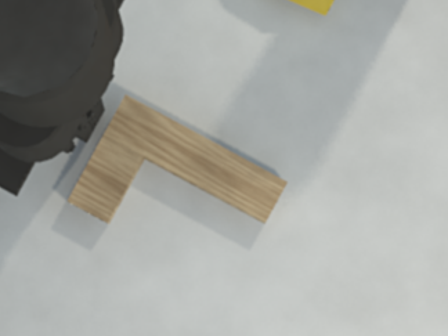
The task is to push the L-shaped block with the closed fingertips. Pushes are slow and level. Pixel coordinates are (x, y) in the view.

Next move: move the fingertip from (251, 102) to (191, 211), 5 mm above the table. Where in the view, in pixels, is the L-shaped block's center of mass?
(169, 165)

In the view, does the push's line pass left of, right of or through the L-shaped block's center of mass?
Right of it

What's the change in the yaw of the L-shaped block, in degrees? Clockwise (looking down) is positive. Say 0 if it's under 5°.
40
